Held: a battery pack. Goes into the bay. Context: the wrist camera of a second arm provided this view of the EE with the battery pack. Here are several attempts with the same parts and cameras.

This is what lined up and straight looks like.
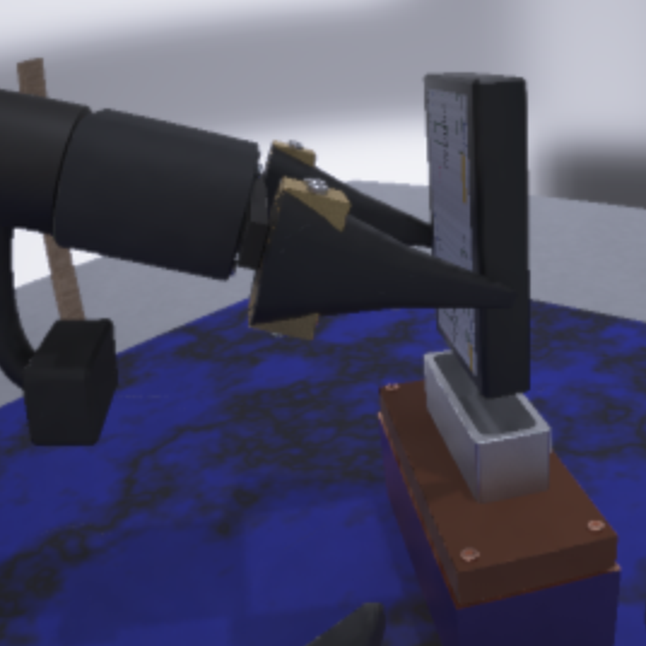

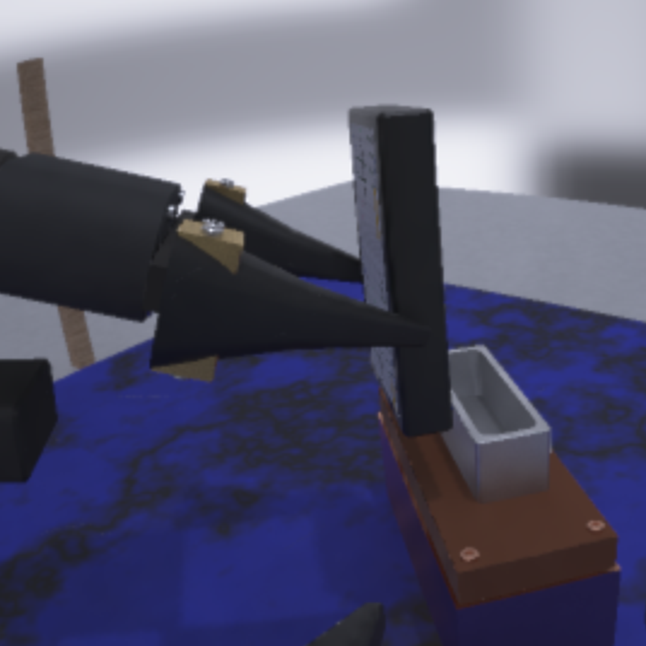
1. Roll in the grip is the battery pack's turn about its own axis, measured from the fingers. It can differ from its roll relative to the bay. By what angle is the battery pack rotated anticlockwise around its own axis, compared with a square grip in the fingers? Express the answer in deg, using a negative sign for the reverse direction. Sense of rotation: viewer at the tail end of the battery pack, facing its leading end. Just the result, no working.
0.5
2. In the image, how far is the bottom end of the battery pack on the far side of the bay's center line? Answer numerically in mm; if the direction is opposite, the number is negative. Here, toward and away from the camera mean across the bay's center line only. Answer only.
-8
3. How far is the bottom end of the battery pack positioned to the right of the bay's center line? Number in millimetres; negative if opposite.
-26
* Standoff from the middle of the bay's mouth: 3 mm

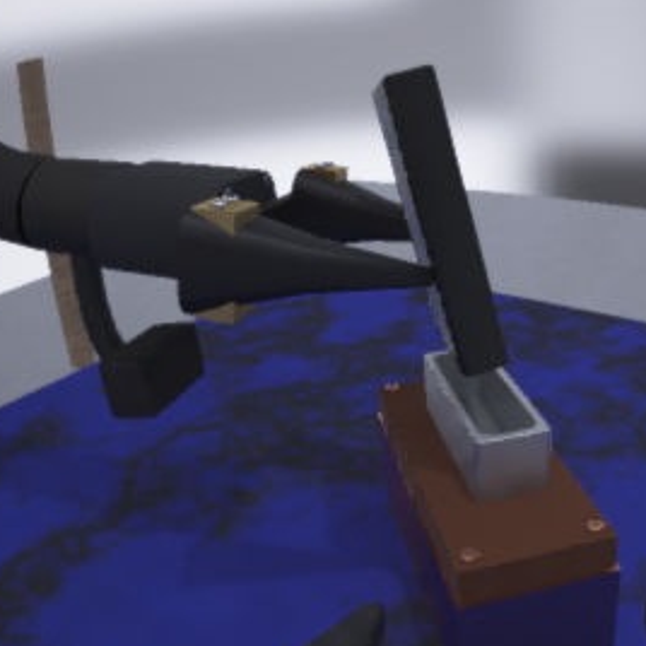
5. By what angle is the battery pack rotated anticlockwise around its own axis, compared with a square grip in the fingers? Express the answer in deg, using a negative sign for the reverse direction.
21.0
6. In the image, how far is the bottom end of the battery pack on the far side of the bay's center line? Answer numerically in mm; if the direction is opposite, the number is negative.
7
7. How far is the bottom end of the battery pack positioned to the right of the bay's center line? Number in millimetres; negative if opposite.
-3
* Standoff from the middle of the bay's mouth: 14 mm

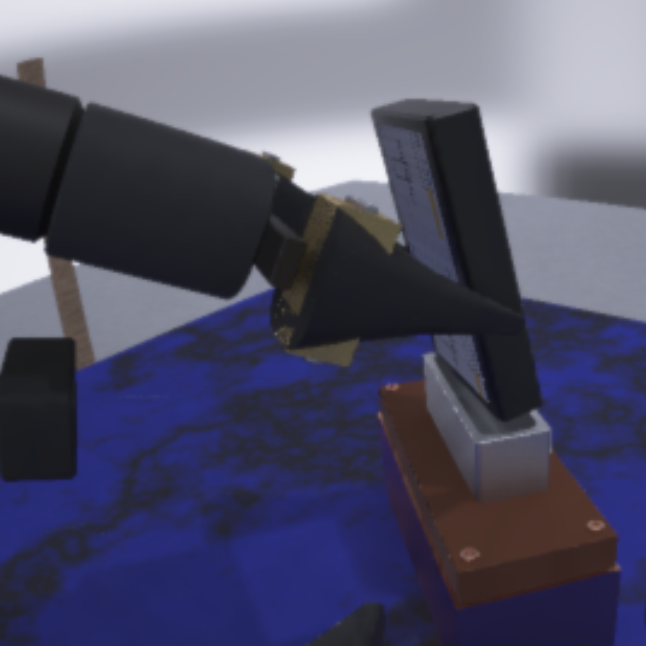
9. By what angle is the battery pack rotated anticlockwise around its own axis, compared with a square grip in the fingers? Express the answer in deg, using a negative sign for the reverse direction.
-5.3
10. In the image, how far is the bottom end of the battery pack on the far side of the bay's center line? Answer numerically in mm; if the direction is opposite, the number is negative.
-3
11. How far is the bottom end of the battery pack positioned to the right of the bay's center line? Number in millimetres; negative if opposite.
2
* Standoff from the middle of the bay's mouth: 5 mm

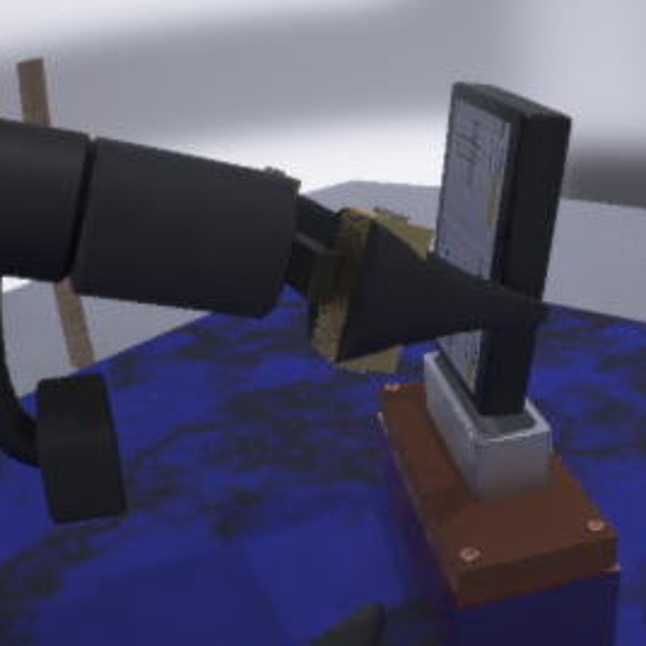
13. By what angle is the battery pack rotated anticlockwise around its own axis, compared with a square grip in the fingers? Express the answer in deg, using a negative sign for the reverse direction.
-10.9
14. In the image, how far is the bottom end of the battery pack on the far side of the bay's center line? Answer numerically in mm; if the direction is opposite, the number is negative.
3
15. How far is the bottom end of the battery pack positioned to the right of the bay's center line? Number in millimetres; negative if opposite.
-4
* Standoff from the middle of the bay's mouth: 6 mm

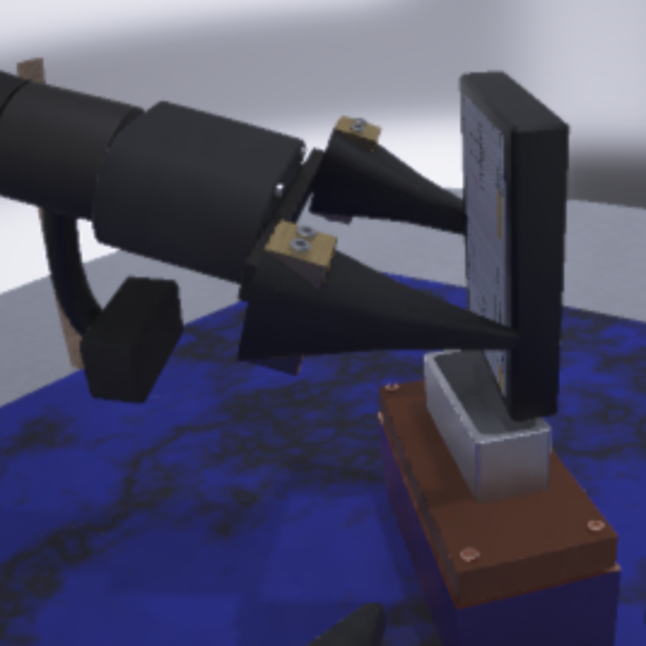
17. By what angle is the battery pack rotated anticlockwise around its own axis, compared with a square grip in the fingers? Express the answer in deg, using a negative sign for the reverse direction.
14.2
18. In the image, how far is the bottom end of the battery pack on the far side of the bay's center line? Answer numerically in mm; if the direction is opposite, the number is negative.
2
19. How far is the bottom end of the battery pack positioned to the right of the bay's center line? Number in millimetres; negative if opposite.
11
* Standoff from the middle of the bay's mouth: 8 mm

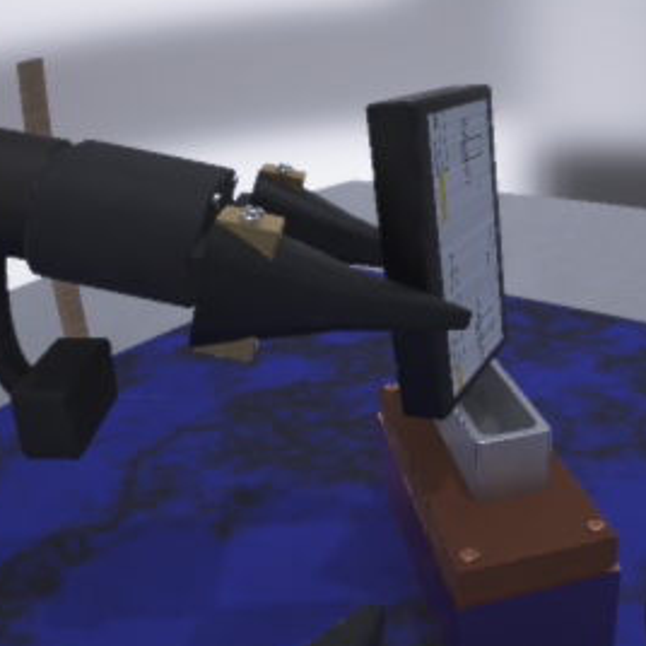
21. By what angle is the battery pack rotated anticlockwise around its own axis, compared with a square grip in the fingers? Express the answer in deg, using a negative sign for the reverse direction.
-27.9
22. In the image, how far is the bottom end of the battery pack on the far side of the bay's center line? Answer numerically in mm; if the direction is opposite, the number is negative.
-4
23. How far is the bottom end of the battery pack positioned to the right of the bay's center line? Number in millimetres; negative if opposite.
-7
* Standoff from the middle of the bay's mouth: 7 mm

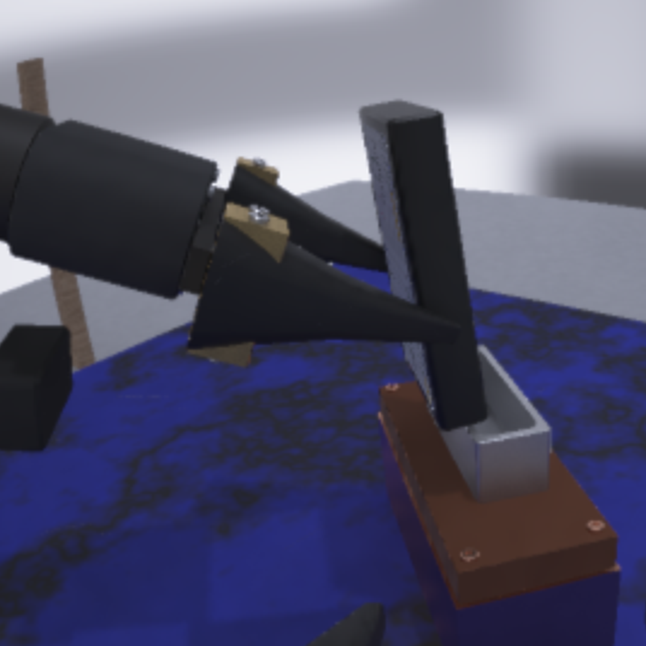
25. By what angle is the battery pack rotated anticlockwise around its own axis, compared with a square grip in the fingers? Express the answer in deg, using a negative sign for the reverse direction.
0.1
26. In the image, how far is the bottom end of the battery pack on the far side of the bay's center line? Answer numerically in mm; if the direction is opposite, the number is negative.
-3
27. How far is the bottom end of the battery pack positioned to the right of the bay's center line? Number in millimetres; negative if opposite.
-14
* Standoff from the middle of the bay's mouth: 3 mm
